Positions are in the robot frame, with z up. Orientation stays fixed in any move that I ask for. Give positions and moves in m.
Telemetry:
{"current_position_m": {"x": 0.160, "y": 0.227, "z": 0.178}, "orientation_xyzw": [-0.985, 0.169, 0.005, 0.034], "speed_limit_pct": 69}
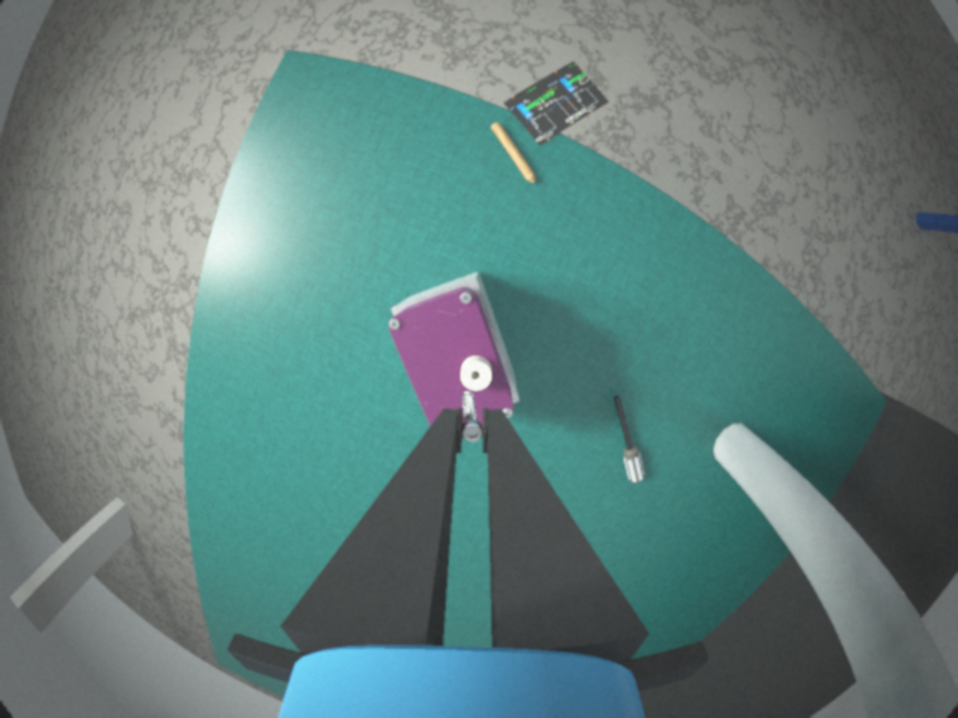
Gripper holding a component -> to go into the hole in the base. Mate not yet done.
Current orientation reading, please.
[-0.985, 0.169, 0.005, 0.034]
